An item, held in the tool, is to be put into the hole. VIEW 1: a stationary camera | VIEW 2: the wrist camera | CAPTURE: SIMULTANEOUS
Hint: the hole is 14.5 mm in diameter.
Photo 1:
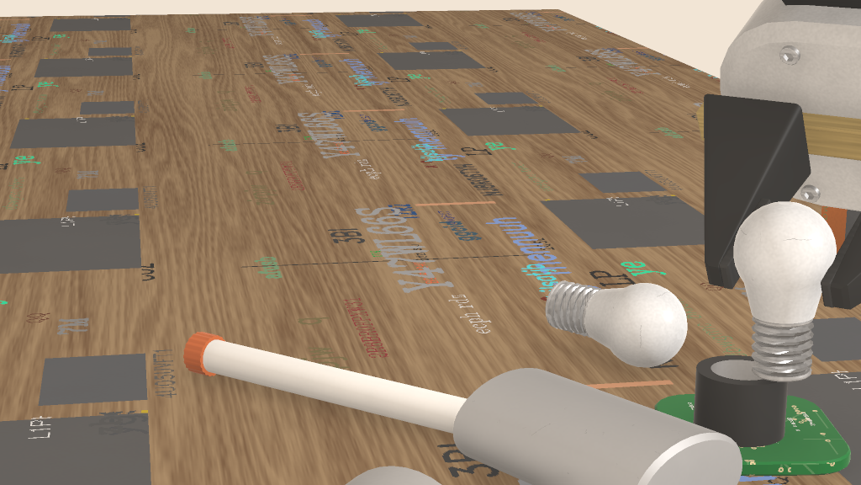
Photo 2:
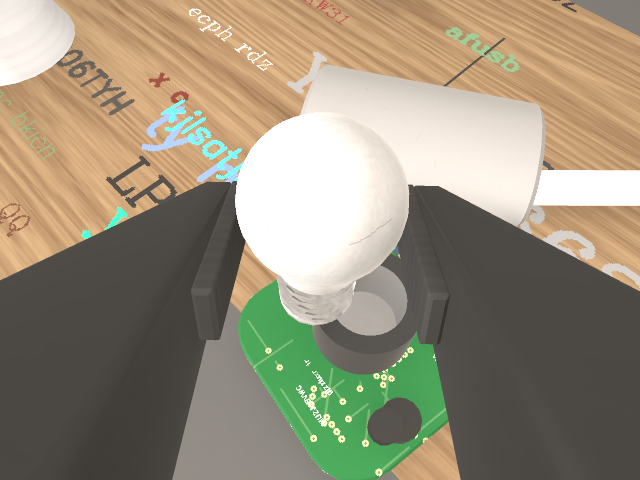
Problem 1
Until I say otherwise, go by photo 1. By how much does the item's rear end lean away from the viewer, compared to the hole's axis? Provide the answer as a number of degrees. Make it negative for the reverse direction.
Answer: -1
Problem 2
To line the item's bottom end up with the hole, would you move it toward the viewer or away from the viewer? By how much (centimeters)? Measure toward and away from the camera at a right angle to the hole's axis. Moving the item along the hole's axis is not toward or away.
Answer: Away, 0.42 cm
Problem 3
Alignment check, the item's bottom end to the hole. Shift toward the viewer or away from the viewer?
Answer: Away
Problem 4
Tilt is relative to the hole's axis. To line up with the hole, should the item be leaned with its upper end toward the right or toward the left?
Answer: Its upper end should be leaned toward the right.
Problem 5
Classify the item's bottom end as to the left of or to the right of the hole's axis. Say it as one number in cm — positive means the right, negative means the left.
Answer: +0.89
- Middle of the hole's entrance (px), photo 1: (742, 369)
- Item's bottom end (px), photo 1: (781, 372)
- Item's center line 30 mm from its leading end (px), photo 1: (784, 246)
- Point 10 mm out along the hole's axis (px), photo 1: (744, 329)
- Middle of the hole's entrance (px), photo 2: (368, 297)
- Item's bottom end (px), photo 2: (315, 291)
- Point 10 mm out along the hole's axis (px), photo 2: (374, 275)
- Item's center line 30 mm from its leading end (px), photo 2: (322, 195)
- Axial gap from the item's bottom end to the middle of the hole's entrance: 0.15 cm
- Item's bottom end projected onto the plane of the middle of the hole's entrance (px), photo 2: (315, 294)
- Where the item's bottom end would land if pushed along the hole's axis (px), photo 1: (781, 378)
